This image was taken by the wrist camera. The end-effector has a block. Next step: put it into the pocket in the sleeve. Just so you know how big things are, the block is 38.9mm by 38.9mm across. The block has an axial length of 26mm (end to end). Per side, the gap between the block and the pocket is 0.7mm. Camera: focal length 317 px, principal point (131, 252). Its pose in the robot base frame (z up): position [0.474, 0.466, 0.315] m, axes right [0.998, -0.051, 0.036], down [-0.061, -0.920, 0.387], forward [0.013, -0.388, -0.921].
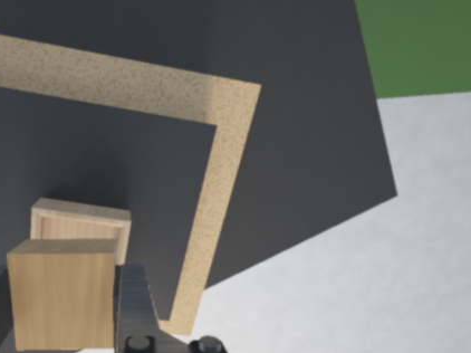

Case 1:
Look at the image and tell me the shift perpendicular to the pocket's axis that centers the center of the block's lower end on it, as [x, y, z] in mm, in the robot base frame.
[-1.5, 0.1, 0.0]
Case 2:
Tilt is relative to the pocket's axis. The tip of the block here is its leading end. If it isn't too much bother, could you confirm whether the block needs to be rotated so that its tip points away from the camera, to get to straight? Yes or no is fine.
No
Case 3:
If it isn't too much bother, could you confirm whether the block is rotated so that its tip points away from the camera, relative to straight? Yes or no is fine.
Yes
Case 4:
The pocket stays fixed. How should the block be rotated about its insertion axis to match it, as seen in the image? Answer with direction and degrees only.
clockwise 9 degrees
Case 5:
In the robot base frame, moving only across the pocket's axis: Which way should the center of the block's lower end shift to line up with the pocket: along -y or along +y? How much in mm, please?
0 mm
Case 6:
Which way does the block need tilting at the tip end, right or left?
Left
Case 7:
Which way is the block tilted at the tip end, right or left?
Right
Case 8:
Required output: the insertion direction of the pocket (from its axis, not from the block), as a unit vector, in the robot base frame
[0.00, 0.00, -1.00]
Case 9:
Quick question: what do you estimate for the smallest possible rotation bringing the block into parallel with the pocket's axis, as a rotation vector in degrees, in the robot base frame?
[8, 1, 0]
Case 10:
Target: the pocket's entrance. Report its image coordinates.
(77, 259)
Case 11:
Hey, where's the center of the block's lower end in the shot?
(74, 280)
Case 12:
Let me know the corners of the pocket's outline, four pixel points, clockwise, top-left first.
(40, 217), (121, 228), (110, 297), (36, 288)
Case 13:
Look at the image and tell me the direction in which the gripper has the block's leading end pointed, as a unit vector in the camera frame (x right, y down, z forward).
[-0.01, -0.25, 0.97]
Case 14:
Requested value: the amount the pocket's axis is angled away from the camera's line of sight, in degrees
25°
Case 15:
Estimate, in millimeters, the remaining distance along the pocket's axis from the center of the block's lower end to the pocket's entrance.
24 mm
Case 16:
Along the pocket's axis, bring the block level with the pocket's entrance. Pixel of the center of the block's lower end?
(80, 259)
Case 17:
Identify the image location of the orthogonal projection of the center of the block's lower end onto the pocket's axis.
(71, 280)
